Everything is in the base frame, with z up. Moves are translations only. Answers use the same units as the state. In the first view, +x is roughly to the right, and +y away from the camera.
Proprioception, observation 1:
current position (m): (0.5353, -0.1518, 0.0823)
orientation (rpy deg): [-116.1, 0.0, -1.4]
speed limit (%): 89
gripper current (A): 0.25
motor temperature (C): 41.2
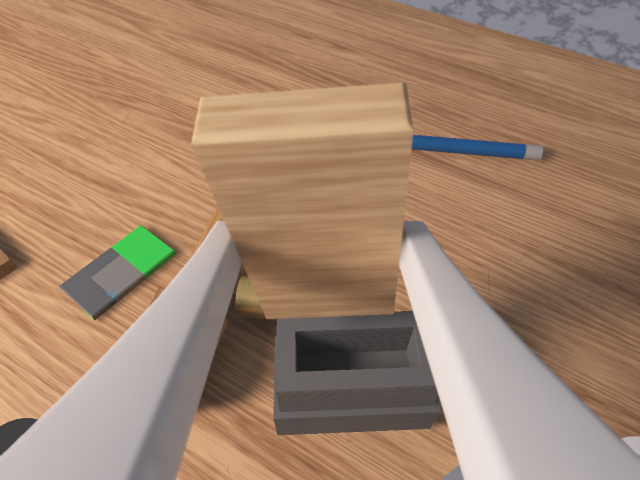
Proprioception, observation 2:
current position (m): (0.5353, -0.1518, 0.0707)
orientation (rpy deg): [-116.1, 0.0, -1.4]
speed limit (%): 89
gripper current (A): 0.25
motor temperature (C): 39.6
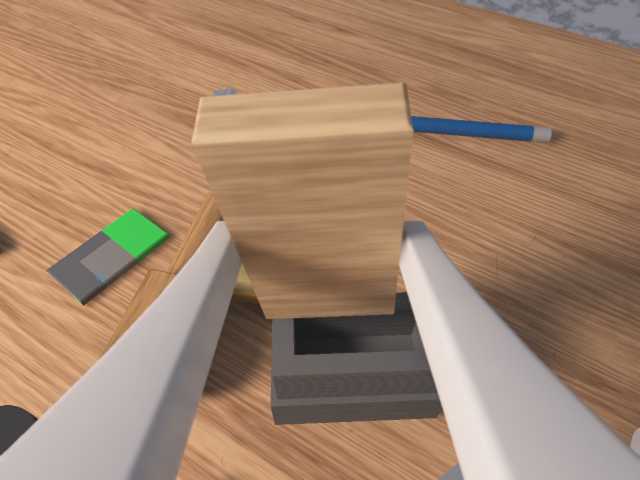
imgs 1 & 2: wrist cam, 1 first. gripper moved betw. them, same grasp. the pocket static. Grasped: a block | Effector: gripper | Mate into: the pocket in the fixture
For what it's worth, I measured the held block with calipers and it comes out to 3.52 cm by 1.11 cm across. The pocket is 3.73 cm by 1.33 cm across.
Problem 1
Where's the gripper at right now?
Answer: (0.5353, -0.1518, 0.0707)
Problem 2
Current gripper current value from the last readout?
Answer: 0.25 A
